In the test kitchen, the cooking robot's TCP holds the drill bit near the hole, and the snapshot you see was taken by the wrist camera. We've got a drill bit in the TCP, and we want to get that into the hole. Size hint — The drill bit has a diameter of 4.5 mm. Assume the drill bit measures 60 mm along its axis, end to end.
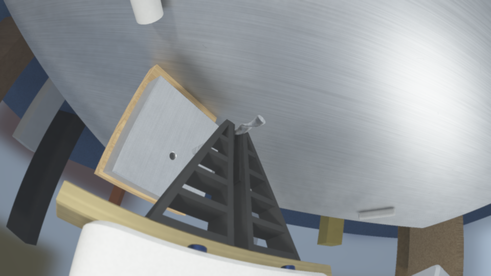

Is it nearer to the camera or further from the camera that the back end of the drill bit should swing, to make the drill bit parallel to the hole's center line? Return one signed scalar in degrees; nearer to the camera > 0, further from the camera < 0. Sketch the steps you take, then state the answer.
Leading end at (194, 151)
50 mm back along its center line: (246, 126)
If it were straight, that would be at (265, 141)
The difference has a component of 13.6 px nearer to the camera
At about 1.21 px/mm, that's 13.6 / 1.21 = 11.2 mm
Its back end leans asin(11.2 / 50) = 13° that way, so its leading end points further from the camera
So: -13

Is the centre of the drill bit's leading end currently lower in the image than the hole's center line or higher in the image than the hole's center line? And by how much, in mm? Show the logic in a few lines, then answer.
Leading end at (194, 151), hole at (173, 156)
Gap along the axis ≈ 22.3 mm
Pushed straight in, it lands at (173, 155)
Its miss has a component of 1.0 px toward the top of the picture
Scale that way ≈ 1.49 px/mm
Offset = 1.0 / 1.49 = 0.7 mm
So: Higher, 0.7 mm

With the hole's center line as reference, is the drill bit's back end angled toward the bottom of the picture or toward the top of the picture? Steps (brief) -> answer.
Leading end at (194, 151)
50 mm back along its center line: (246, 126)
If it were straight, that would be at (265, 141)
The difference has a component of 16.4 px toward the top of the picture
At about 2.22 px/mm, that's 16.4 / 2.22 = 7.4 mm
Its back end leans asin(7.4 / 50) = 9° that way, so its leading end points toward the bottom of the picture
So: Up

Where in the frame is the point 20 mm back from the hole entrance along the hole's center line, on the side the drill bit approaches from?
(191, 153)

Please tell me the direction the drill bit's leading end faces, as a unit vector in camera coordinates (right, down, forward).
[-0.62, 0.26, 0.74]

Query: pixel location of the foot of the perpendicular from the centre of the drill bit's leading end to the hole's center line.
(194, 153)
